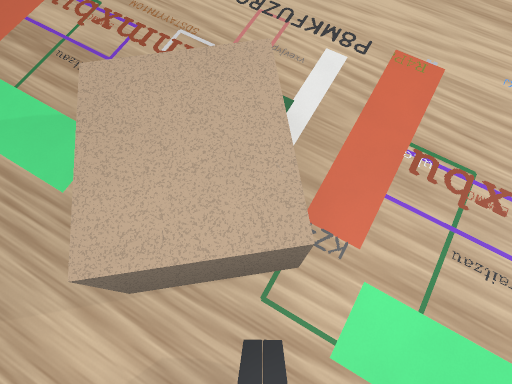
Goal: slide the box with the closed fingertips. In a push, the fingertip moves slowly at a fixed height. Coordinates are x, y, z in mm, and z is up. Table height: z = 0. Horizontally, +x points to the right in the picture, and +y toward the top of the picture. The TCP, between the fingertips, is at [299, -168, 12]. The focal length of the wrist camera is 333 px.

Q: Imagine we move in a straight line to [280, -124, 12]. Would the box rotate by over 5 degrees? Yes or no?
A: No
